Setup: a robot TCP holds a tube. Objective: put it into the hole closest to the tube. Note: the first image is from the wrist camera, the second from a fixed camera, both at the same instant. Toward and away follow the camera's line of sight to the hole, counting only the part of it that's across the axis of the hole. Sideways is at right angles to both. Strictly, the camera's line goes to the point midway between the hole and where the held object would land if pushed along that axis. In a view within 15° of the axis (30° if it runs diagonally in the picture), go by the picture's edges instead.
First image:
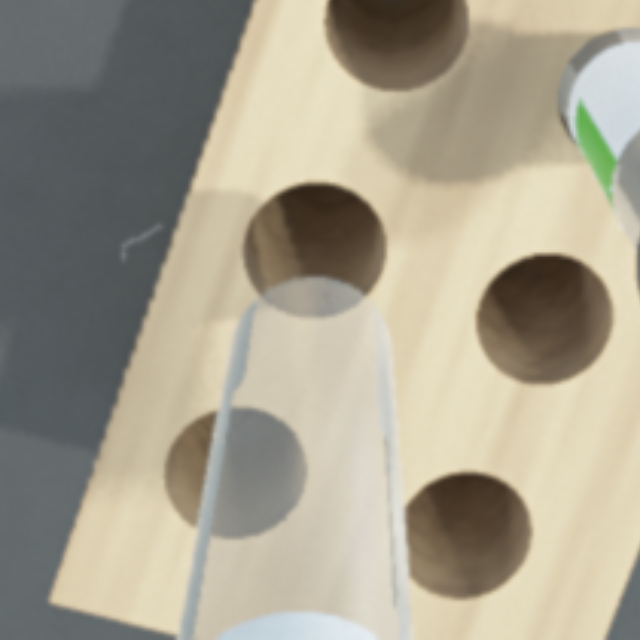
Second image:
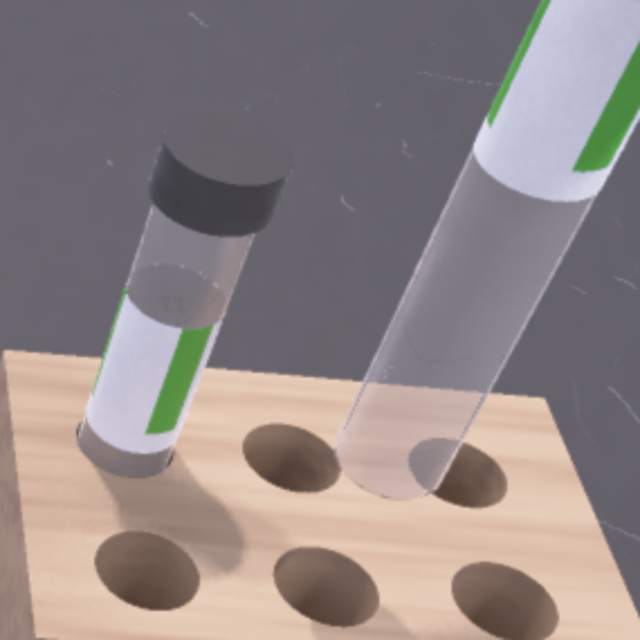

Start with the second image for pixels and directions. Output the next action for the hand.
It's lined up and straight, so slide it straight in.
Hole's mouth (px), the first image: (315, 250)
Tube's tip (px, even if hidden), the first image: (311, 349)
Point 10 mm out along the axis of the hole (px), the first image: (313, 288)
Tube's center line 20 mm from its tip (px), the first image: (305, 468)
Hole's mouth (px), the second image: (326, 585)
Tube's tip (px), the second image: (385, 465)
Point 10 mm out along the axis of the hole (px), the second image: (350, 538)
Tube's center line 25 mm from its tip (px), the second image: (458, 319)
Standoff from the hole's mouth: 24.0 mm
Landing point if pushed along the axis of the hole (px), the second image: (324, 585)
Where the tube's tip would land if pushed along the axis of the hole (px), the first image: (316, 248)
